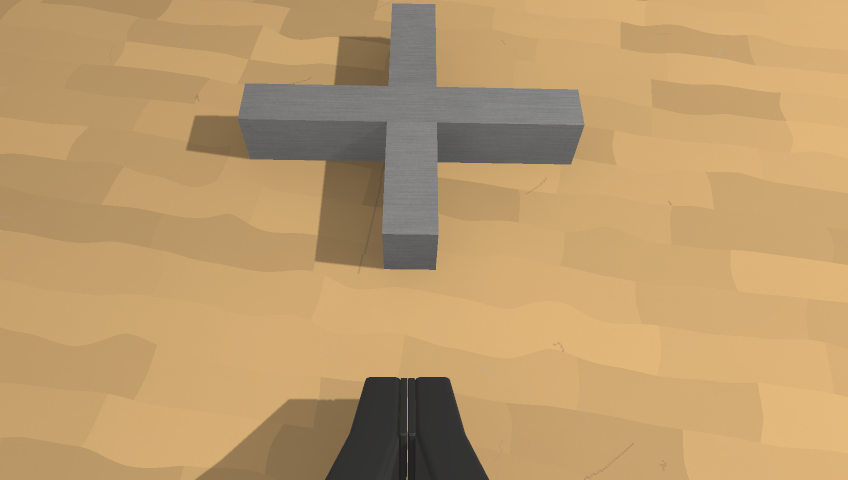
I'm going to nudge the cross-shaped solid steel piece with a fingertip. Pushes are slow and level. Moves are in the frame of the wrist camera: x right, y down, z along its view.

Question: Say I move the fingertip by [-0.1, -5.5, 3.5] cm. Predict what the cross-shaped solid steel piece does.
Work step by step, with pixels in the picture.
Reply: The push goes from [407, 405] to [408, 183].
In the picture, it goes mostly up.
The center of mass is at [412, 124]. Projected to the push's height, it's at [412, 116].
The push's line passes through the center of mass.
Pushing up, through the center of mass, slides it with almost no turn.
Answer: It slides along with almost no turn.

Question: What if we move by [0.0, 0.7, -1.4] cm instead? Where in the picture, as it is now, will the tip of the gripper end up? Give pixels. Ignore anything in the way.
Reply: [405, 454]

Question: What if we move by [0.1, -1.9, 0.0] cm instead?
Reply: [409, 322]
